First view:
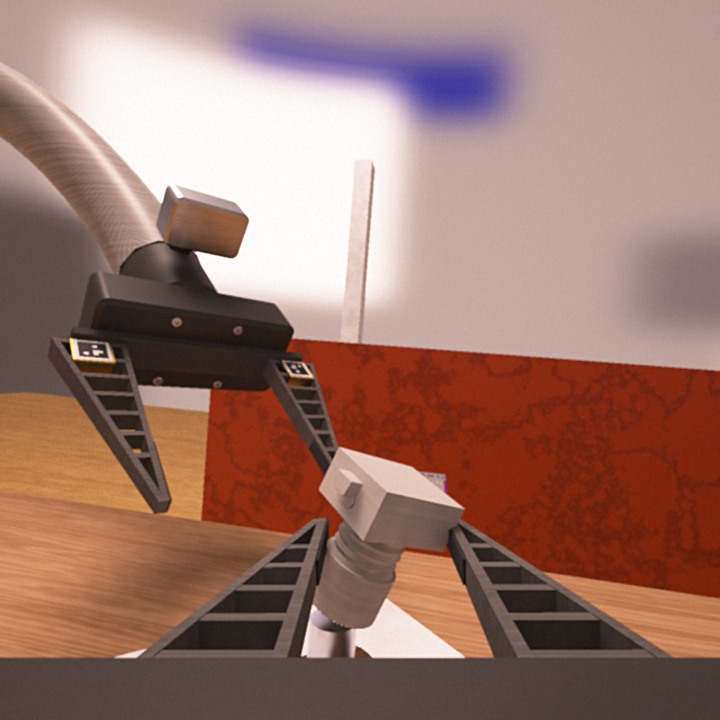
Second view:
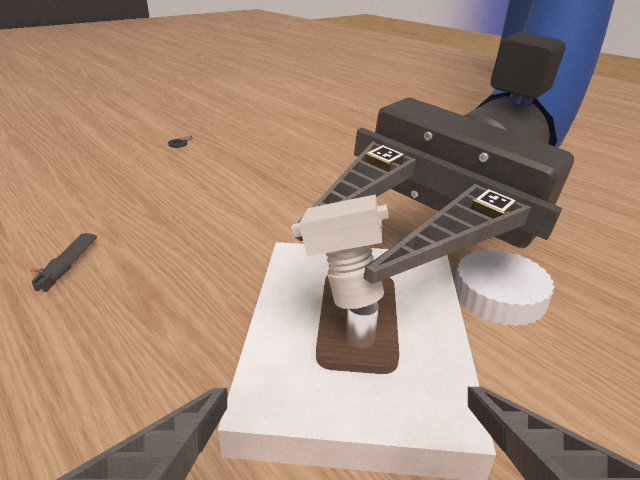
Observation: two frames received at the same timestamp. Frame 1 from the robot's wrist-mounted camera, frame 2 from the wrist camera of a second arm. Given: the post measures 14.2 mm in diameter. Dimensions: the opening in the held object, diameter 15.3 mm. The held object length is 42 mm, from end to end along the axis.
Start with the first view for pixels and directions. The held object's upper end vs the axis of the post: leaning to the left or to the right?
right

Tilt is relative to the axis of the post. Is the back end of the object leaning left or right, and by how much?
Right, 21°
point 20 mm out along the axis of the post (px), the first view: [338, 552]
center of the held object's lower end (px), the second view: [359, 297]
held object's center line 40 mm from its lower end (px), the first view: [398, 483]

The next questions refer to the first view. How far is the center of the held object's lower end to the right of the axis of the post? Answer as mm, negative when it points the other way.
2
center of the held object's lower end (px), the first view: [340, 601]
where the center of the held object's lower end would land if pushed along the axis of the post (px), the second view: [358, 305]
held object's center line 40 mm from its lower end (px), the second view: [340, 212]
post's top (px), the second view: [363, 305]

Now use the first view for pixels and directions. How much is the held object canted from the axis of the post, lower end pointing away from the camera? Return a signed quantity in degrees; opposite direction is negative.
3
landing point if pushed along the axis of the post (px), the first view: [339, 617]
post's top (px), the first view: [333, 618]
